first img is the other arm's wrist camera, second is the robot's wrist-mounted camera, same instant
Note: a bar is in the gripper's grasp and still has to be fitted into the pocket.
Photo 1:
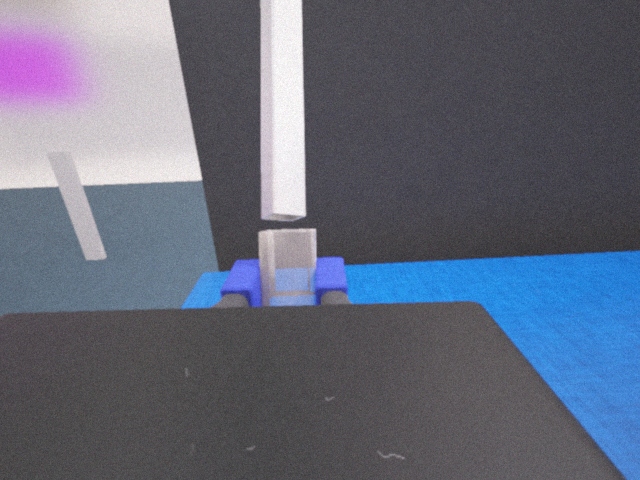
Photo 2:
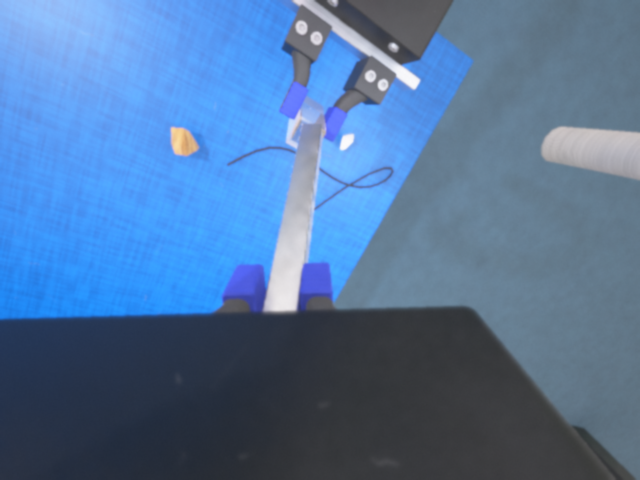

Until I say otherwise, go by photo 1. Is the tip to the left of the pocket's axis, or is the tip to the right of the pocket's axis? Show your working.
Tip at (283, 217), pocket at (288, 230)
Gap along the axis ≈ 4.1 mm
Pushed straight in, it lands at (283, 231)
Its miss has a component of 5.2 px left
Scale that way ≈ 3.39 px/mm
Offset = 5.2 / 3.39 = 1.5 mm
So: Left
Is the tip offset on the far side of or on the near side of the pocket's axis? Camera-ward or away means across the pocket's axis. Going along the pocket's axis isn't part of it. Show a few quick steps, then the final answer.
Photo 1: tip at (283, 217), pocket at (288, 230)
Photo 2: tip at (312, 133), pocket at (305, 136)
Let g be the gap along the axis, d the offset away from photo 1's camera, and s the offset to the right in photo 1
s ≈ -1.5 mm
In photo 1 it looks 3.9 mm out along the axis: 1.0 g + 0.04 d = 3.9
In photo 2 it looks -2.0 mm out along the axis: 0.37 g + 0.87 d - 0.33 s = -2.0
Solving: g = 4.1 mm, d = -4.6 mm
So: Near side
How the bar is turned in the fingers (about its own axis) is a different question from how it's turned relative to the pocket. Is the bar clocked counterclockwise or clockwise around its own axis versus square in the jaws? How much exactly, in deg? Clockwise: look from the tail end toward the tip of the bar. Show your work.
Across its tip, its midline runs from (266, 216) to (298, 218)
Square in the fingers, that would run from (266, 216) to (298, 218)
So it's rolled about 0°
So: 0 deg
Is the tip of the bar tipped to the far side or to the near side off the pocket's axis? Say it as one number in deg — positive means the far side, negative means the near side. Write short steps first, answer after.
Tip at (283, 217)
50 mm back along its center line: (281, 57)
If it were straight, that would be at (276, 36)
The difference has a component of 17.2 px to the far side
At about 1.89 px/mm, that's 17.2 / 1.89 = 9.1 mm
Its tail end leans asin(9.1 / 50) = 10° that way, so its tip points to the near side
So: -10
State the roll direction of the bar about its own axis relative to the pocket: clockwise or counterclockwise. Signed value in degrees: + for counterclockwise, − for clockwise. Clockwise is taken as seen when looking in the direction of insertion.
31
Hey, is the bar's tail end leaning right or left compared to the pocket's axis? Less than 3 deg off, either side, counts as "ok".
ok
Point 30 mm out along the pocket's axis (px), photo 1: (285, 130)
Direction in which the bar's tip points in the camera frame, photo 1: [0.03, 0.99, -0.12]
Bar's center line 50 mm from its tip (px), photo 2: (301, 200)
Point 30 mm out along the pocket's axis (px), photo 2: (305, 163)
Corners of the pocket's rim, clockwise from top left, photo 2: (301, 121), (320, 133), (310, 151), (291, 140)
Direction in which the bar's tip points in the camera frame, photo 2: [0.07, -0.75, 0.65]
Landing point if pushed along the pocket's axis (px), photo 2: (312, 129)
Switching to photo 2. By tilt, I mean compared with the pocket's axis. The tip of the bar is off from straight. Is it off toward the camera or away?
toward
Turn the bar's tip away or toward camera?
away
